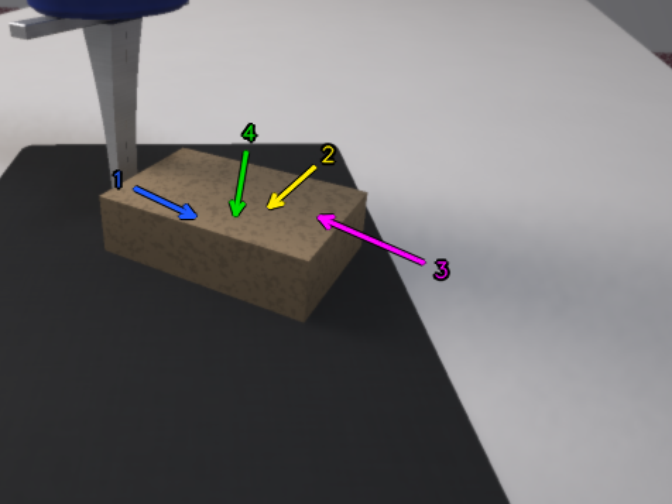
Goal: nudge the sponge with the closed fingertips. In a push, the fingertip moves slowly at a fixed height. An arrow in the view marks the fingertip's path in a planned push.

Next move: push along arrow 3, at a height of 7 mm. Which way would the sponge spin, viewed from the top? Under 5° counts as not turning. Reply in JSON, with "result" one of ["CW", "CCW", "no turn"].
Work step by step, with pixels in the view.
The push goes from [422, 262] to [320, 217].
In the view, it goes mostly left.
The center of mass is at [234, 221]. Projected to the push's height, it's at [234, 235].
The push's line passes above the center of mass.
Pushing left, above the center of mass, turns it counterclockwise.
Answer: {"result": "CCW"}
